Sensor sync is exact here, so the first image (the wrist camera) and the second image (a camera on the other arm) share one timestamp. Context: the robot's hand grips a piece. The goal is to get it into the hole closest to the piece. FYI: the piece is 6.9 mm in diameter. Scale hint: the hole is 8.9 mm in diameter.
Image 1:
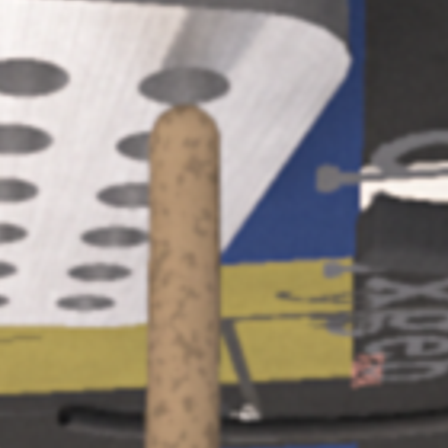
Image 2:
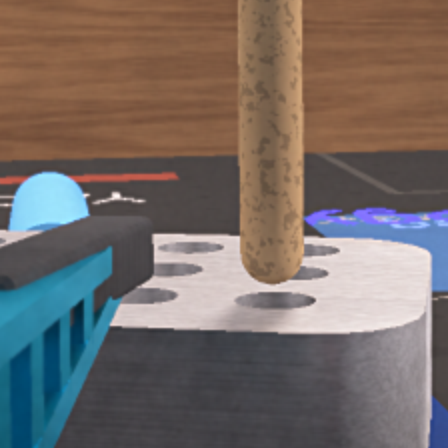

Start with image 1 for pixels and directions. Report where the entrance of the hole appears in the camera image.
(184,87)
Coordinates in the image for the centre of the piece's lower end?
(185,107)
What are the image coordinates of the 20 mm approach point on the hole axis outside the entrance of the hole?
(190,292)
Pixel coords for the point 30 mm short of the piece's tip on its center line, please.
(183,416)
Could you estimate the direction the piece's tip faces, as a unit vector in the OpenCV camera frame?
[0.01, -1.00, 0.09]
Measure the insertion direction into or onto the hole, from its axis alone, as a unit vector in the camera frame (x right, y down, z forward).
[-0.03, -1.00, 0.09]
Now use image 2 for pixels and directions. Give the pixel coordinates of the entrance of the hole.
(275,300)
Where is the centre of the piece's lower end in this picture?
(272,283)
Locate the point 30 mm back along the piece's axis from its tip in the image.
(269,8)
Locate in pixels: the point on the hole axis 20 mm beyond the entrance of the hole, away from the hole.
(273,118)
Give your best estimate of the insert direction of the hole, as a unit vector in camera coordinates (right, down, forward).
[0.02, 1.00, 0.10]
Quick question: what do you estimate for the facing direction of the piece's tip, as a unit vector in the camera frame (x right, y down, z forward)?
[0.01, 1.00, 0.06]
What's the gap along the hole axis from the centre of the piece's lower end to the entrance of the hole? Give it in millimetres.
1.9 mm
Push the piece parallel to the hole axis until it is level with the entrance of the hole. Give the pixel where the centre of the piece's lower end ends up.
(272,300)
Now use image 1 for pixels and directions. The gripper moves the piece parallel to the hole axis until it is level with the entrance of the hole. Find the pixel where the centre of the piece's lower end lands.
(185,88)
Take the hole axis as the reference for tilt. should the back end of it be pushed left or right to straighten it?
right
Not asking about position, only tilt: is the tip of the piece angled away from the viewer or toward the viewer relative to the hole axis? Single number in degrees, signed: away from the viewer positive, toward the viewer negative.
0
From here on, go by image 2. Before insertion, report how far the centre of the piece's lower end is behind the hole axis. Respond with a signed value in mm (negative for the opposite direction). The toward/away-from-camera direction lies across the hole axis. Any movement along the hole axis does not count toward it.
-0.1
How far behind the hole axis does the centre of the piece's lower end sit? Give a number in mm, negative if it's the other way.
-0.1
